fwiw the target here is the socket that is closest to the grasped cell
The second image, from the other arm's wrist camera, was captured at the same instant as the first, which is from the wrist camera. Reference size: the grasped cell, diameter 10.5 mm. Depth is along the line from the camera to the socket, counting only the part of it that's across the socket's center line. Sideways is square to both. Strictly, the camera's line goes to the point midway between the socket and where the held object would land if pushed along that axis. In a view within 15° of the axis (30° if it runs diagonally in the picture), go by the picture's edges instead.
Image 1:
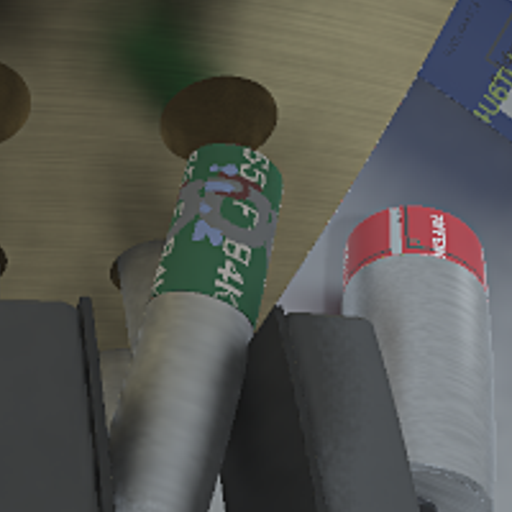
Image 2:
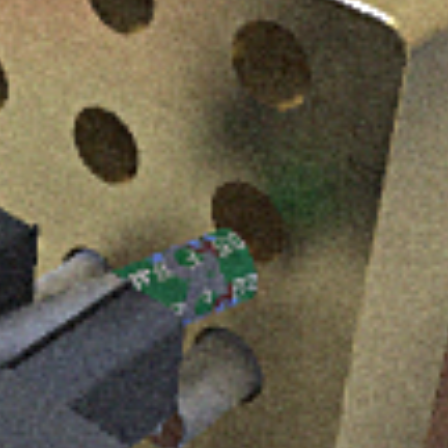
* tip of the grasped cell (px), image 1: (235, 175)
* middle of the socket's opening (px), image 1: (219, 122)
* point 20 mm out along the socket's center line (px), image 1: (267, 277)
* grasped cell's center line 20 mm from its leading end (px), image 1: (196, 335)
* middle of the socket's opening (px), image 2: (247, 222)
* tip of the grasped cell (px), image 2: (239, 261)
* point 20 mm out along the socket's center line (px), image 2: (158, 283)
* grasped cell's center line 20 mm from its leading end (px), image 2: (114, 312)
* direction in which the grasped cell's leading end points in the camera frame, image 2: [0.91, -0.31, 0.29]
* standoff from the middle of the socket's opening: 3.9 mm
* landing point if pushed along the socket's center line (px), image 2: (256, 250)
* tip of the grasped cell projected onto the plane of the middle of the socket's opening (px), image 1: (226, 149)
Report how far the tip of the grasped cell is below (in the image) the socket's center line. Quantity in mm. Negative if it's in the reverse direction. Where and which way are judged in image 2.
3.8
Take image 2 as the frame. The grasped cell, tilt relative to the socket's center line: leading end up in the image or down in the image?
down
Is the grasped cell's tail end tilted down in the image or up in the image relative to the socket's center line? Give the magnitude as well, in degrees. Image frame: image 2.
12° up
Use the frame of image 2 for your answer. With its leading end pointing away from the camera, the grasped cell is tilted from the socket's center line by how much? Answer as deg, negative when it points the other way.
-20
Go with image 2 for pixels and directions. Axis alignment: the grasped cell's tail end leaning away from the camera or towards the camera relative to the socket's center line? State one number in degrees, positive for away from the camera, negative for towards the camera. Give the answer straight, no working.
20
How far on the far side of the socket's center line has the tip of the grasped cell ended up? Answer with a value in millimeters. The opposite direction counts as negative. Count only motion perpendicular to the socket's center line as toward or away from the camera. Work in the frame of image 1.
4.3
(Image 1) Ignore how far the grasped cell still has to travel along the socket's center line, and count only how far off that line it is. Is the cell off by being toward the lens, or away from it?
Away from the lens, 4.3 mm.
